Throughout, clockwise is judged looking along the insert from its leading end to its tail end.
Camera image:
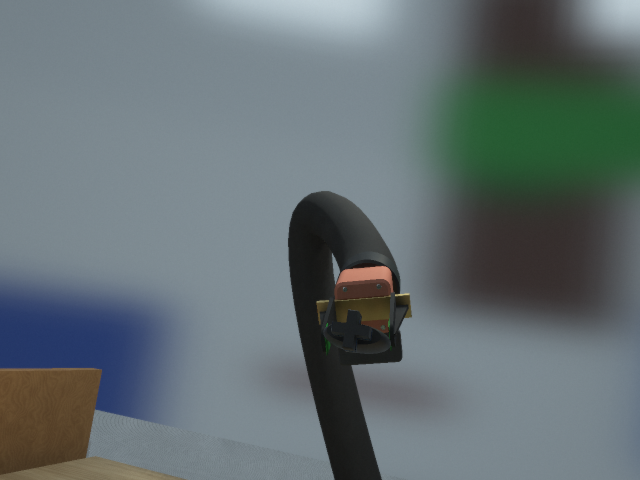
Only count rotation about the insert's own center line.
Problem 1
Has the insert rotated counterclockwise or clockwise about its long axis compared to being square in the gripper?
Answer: Clockwise
